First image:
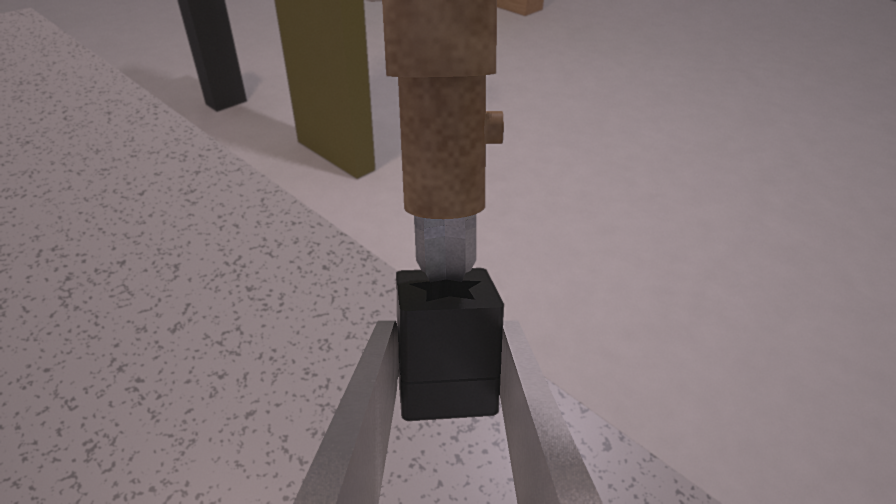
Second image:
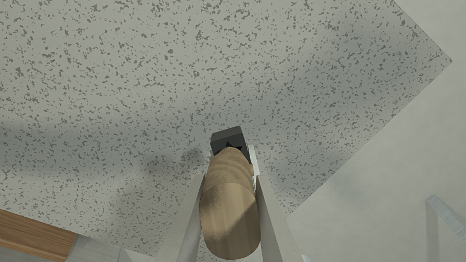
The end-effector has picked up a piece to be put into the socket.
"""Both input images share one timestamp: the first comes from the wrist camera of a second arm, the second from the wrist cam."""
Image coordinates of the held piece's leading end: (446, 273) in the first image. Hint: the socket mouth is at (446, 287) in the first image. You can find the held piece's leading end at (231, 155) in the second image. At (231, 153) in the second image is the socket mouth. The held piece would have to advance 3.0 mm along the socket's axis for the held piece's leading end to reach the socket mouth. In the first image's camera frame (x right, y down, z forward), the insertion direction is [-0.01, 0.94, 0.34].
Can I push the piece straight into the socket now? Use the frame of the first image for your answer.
Not yet. Roll the piece 7.8 degrees counterclockwise, as seen from its back end. Then push it straight in.
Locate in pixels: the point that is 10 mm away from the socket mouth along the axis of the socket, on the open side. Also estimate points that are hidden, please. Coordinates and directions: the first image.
(447, 239)
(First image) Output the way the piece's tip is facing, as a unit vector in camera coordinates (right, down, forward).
[0.02, 0.94, 0.34]
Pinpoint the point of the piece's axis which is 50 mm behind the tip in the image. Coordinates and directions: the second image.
(230, 191)
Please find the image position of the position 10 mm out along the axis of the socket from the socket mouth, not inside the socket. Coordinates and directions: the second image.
(231, 158)
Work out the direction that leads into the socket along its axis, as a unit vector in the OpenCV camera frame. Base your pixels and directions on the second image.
[-0.03, -0.20, 0.98]
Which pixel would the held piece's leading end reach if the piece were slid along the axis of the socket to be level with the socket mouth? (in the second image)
(230, 154)
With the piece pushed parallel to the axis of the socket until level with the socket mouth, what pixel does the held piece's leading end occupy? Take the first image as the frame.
(446, 287)
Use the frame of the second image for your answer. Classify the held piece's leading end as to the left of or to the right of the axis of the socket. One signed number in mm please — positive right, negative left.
-0.1
